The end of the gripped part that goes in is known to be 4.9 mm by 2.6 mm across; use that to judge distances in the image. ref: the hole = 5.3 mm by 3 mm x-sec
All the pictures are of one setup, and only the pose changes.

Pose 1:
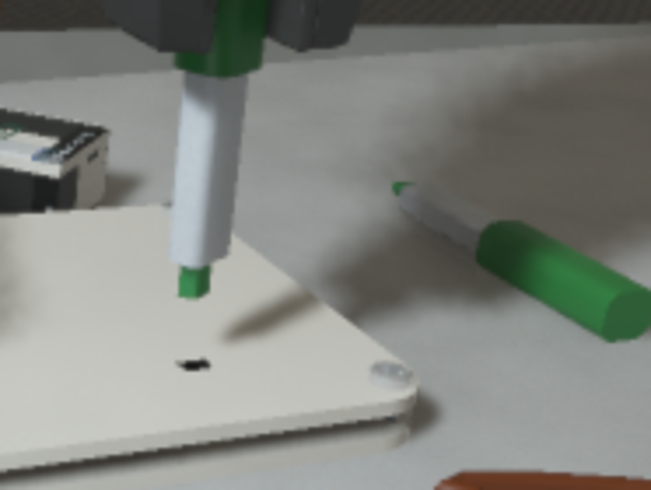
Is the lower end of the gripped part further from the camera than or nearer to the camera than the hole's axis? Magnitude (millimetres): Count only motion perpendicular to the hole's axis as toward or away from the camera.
Further, 1.2 mm
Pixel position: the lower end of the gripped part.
(194, 294)
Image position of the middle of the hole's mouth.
(195, 365)
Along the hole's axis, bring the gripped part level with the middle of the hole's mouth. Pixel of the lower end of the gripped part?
(186, 360)

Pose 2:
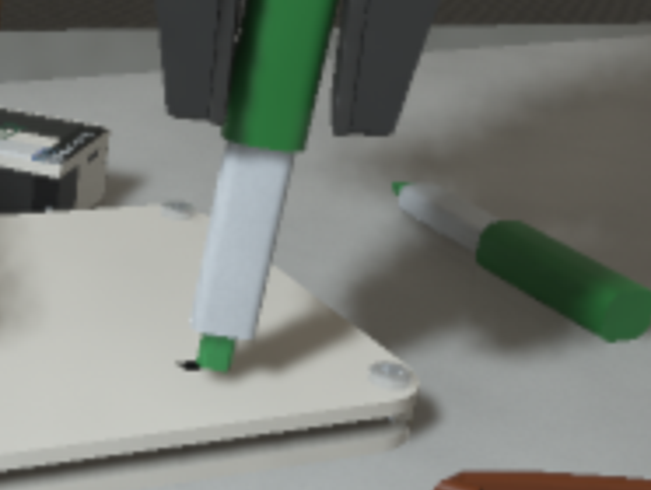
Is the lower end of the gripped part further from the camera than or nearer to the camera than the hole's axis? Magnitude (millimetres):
Nearer, 4.7 mm
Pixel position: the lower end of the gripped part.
(214, 367)
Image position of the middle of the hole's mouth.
(195, 365)
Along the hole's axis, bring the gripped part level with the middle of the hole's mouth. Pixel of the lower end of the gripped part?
(211, 382)

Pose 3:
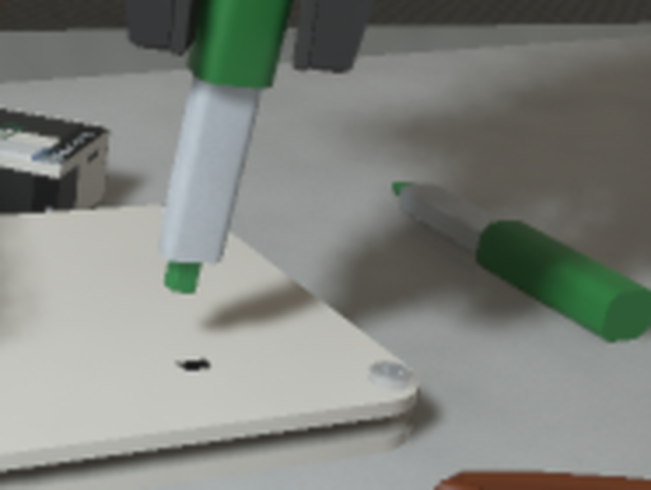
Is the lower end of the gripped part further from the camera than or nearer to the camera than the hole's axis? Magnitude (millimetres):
Further, 5.3 mm
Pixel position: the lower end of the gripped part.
(181, 288)
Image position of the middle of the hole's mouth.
(195, 365)
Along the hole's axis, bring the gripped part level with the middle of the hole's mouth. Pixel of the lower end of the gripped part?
(174, 346)

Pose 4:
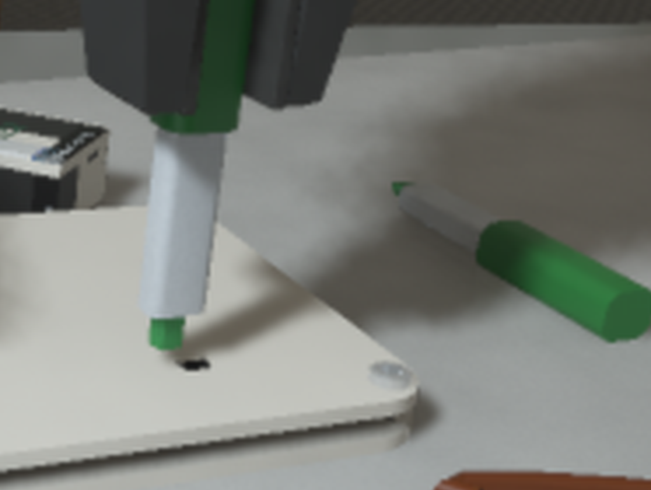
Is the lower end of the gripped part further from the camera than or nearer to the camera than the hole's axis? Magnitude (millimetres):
Nearer, 1.0 mm
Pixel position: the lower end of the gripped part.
(166, 345)
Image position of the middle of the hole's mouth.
(195, 365)
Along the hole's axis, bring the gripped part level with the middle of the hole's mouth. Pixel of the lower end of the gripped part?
(164, 364)

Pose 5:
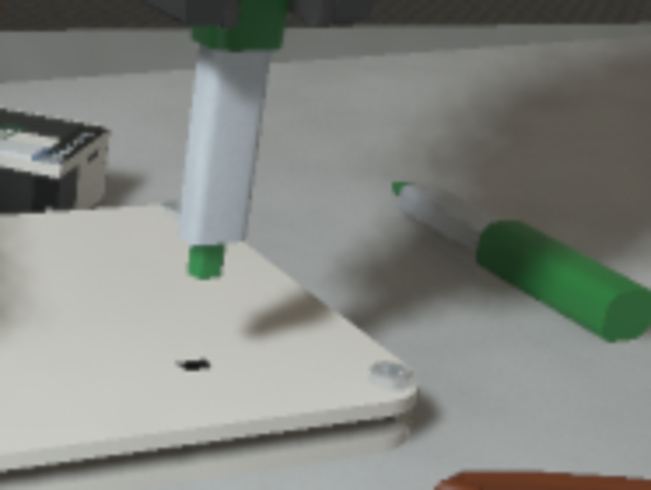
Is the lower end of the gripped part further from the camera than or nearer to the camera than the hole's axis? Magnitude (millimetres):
0.0 mm
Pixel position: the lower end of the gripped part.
(206, 275)
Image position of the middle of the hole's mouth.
(195, 365)
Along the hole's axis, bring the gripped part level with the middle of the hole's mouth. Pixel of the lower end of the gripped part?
(195, 365)

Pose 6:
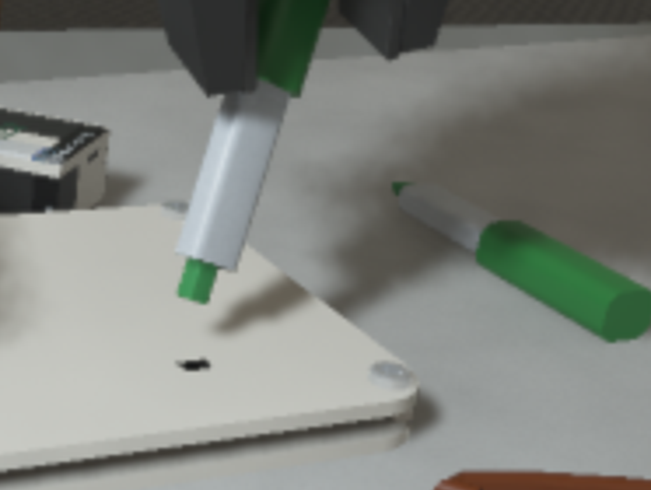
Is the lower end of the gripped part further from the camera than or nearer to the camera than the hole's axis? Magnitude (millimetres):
Further, 5.3 mm
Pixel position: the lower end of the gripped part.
(193, 301)
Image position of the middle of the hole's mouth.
(195, 365)
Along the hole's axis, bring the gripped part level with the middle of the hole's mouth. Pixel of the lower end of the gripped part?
(187, 348)
